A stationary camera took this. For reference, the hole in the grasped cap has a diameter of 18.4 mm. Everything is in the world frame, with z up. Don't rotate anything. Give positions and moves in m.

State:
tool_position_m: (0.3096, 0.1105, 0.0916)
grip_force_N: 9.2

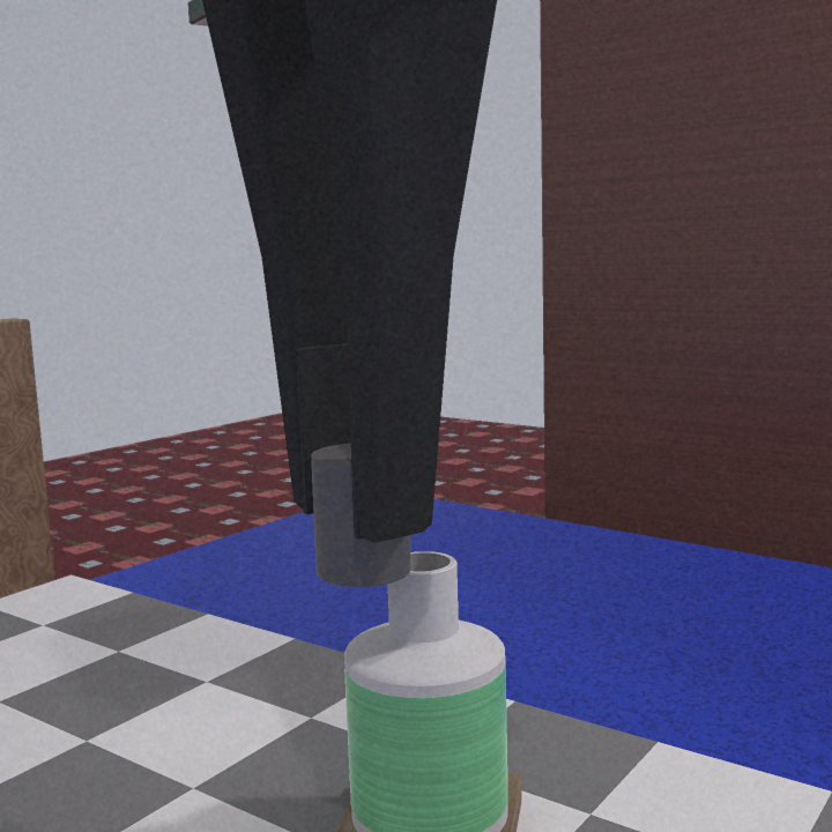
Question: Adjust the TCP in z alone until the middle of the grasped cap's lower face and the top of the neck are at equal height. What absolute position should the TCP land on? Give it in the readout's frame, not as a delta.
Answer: (0.3096, 0.1105, 0.0901)
